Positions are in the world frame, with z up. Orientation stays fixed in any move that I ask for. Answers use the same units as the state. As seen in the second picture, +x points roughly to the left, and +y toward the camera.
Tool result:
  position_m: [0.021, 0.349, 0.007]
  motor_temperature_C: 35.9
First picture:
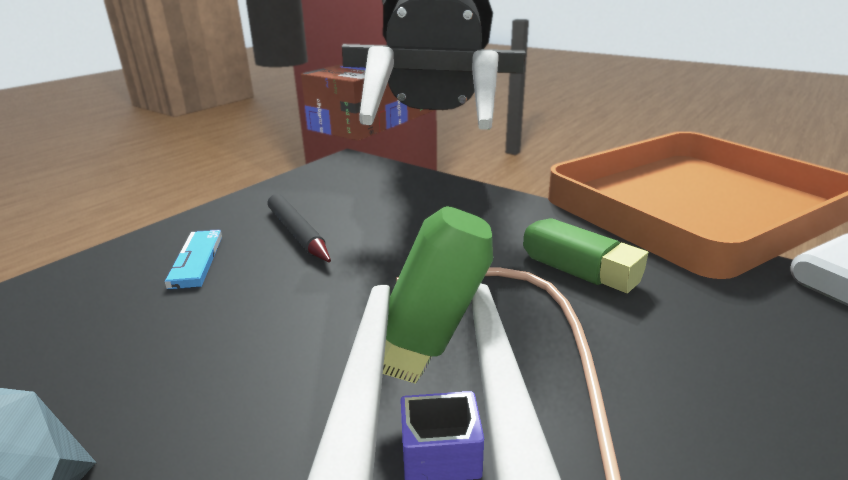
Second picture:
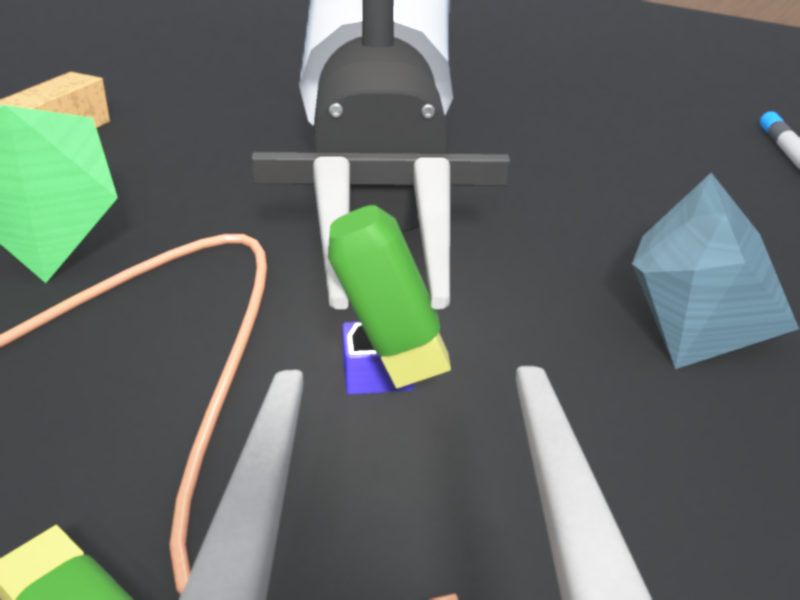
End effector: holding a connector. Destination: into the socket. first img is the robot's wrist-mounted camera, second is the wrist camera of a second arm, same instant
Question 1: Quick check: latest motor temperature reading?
35.9 C
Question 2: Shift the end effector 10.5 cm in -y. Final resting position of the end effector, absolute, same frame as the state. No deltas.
[0.021, 0.244, 0.007]
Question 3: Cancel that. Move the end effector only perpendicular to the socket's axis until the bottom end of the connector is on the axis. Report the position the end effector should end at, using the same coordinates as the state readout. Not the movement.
[0.033, 0.328, 0.007]
